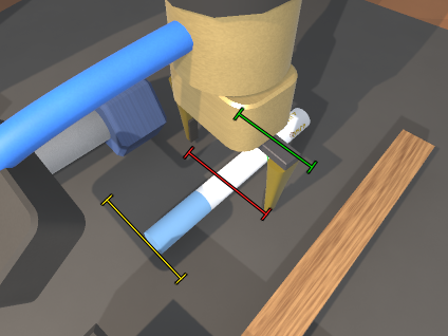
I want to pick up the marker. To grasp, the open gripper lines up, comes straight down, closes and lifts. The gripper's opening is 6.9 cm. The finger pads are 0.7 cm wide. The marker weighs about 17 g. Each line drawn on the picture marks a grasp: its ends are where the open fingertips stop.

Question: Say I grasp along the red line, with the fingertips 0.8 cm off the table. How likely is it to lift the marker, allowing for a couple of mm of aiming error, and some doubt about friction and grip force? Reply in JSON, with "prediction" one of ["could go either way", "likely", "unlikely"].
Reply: {"prediction": "likely"}
